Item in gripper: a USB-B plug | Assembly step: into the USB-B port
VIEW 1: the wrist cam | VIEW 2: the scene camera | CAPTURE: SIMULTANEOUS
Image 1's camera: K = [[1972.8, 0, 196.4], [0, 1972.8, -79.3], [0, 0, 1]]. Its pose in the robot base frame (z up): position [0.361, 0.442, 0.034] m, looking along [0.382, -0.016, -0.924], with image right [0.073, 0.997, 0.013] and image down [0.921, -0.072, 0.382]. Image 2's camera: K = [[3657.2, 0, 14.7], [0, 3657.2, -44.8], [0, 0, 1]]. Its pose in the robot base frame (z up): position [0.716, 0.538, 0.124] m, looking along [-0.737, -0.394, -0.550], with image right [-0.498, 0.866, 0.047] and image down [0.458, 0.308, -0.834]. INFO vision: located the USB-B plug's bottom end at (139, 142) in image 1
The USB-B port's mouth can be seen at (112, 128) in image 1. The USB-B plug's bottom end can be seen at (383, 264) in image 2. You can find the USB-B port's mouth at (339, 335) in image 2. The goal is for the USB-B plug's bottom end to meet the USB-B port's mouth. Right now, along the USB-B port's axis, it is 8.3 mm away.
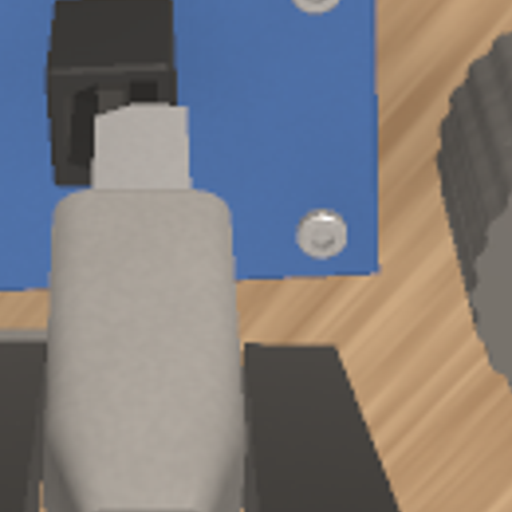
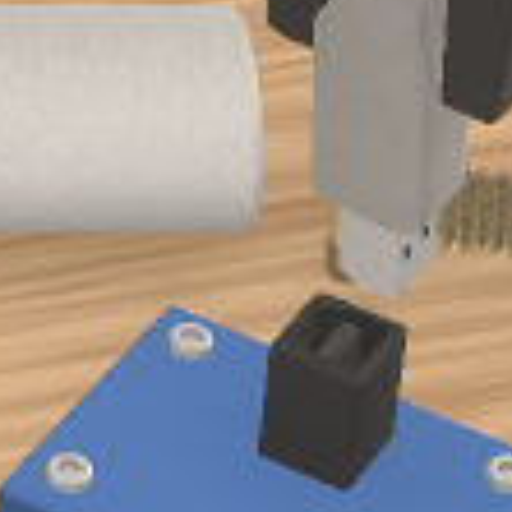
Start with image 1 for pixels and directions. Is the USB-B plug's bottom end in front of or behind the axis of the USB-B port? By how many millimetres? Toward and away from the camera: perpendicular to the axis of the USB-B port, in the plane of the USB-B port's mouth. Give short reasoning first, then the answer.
Image 1: leading end at (139, 142), USB-B port at (112, 128)
Image 2: leading end at (383, 264), USB-B port at (339, 335)
Let g be the gap along the axis, d the offset away from image 1's camera, and s the offset to the right in image 1
s ≈ 2.3 mm
In image 1 it looks 1.0 mm out along the axis: 0.48 g + 0.88 d - 0.01 s = 1.0
In image 2 it looks 7.7 mm out along the axis: 0.78 g - 0.55 d - 0.3 s = 7.7
Solving: g = 8.4 mm, d = -3.4 mm
Final answer: in front, 3.4 mm

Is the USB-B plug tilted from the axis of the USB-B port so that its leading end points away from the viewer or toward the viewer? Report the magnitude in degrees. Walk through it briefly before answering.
If it were straight, the USB-B plug would be seen about 29° from end-on
It's seen about 39° from end-on
Its tail end leans 39 - 29 = 10° away from the viewer, so its leading end points toward the viewer
Final answer: toward, 10 degrees

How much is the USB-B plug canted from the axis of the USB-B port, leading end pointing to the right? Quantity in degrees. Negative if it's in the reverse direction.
-2

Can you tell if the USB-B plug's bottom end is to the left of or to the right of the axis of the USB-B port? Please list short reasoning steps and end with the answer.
Leading end at (139, 142), USB-B port at (112, 128)
Gap along the axis ≈ 8.3 mm
Pushed straight in, it lands at (141, 94)
Its miss has a component of 27.4 px to the right
Scale that way ≈ 11.85 px/mm
Offset = 27.4 / 11.85 = 2.3 mm
Final answer: right

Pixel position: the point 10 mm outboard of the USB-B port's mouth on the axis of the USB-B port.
(108, 188)

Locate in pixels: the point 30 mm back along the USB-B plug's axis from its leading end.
(143, 425)

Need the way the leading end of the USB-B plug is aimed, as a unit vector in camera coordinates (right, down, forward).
[-0.03, -0.54, 0.84]

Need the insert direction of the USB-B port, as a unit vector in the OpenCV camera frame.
[-0.01, -0.38, 0.92]

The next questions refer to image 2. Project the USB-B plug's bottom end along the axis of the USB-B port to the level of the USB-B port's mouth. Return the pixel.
(375, 328)
